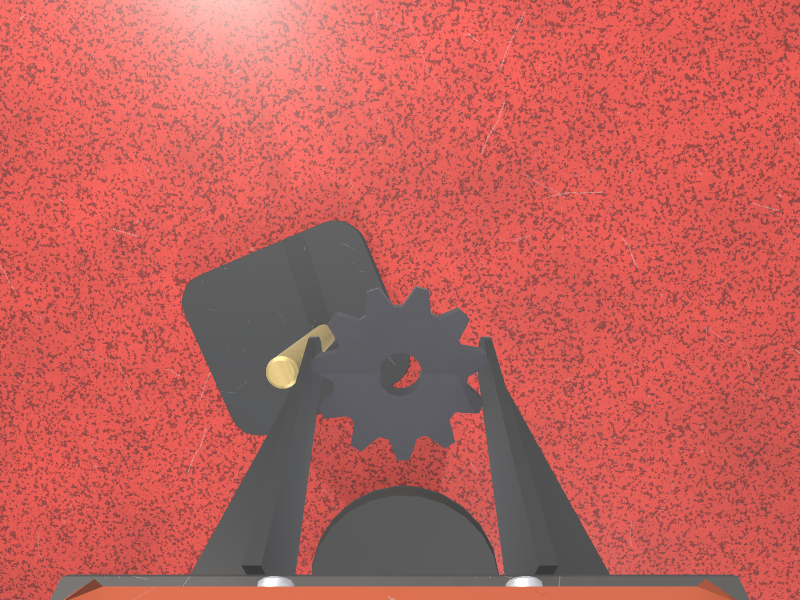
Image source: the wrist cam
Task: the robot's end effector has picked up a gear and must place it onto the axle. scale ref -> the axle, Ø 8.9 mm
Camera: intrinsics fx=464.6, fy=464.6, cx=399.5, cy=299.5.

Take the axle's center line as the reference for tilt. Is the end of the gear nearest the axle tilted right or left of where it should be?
left
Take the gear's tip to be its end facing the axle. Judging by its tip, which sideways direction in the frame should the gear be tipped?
Right
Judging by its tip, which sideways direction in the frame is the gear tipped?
Left
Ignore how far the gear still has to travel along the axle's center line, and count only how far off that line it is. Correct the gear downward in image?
Yes
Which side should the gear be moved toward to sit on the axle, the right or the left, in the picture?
left
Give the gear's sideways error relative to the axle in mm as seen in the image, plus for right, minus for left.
+31.9 mm
